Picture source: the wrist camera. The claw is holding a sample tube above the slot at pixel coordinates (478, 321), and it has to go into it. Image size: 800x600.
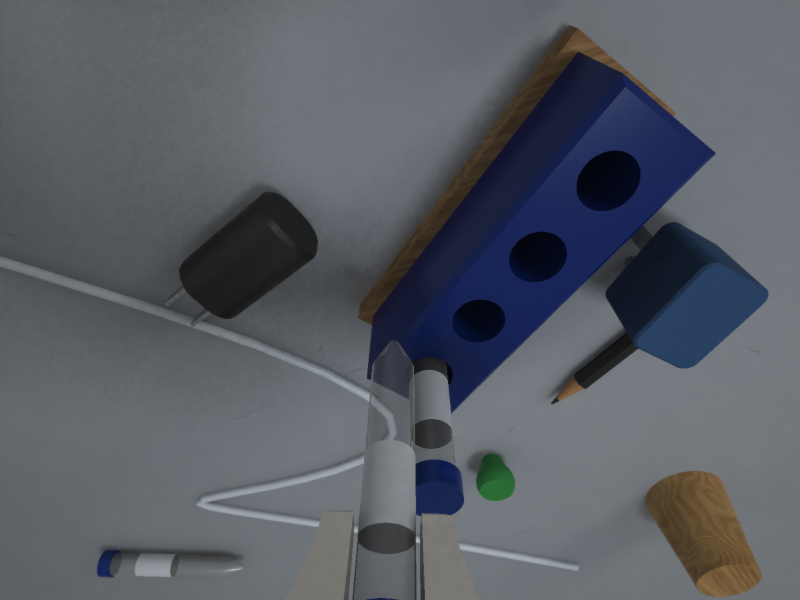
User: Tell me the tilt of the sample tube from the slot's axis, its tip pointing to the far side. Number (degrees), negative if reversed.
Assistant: -3
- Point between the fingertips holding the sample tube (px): (387, 520)

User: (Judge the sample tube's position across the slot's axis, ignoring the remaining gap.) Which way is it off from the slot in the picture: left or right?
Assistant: Left

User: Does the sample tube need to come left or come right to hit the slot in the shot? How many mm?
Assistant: Right, 27.2 mm
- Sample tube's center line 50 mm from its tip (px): (388, 480)
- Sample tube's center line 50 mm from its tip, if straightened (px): (389, 473)
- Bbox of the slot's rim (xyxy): [452, 299, 505, 342]
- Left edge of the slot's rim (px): (452, 323)

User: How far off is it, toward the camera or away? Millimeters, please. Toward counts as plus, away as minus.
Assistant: -5.1 mm

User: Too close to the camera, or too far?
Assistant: Too far.
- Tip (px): (394, 344)
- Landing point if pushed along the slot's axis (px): (394, 340)
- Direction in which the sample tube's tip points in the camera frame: [0.02, -0.59, 0.80]
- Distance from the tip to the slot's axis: 27.7 mm
